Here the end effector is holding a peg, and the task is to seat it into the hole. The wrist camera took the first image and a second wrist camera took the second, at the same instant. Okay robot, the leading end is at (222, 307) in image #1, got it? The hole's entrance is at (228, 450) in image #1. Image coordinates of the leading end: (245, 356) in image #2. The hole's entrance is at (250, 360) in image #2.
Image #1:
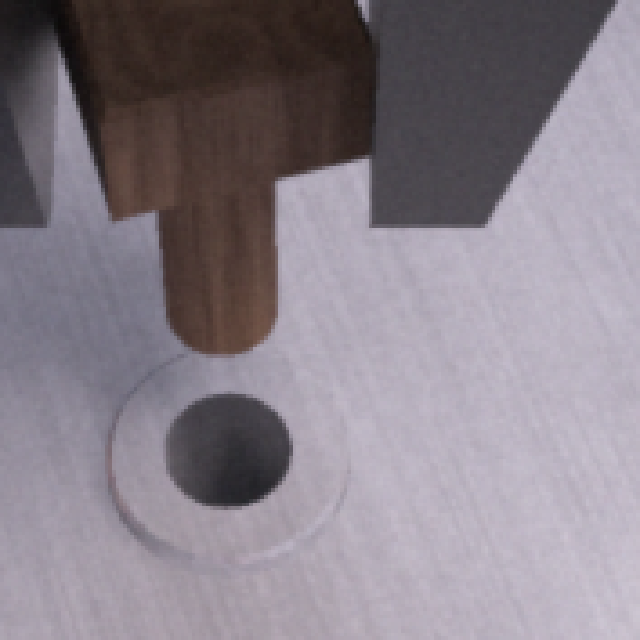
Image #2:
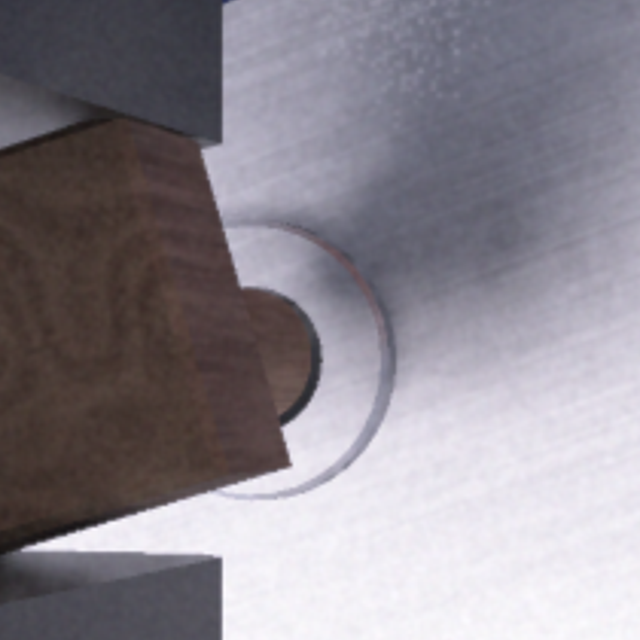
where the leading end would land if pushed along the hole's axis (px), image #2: (310, 359)
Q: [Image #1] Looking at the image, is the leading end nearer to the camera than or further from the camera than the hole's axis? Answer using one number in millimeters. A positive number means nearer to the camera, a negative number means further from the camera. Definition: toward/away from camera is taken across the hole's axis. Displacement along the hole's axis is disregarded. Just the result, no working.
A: -3.8
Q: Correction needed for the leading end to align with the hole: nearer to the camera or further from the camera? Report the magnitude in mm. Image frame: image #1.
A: 3.8 mm nearer
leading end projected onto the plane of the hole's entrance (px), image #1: (228, 402)
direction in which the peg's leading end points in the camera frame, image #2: [0.19, 0.00, 0.98]
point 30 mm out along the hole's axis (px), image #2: (78, 353)
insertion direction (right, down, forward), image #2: [0.21, 0.00, 0.98]
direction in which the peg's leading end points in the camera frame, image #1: [0.00, 0.56, 0.83]
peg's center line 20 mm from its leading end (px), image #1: (212, 143)
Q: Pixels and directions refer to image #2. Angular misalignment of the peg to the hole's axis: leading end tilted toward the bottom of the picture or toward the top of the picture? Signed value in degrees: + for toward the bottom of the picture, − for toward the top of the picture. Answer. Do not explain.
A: 0
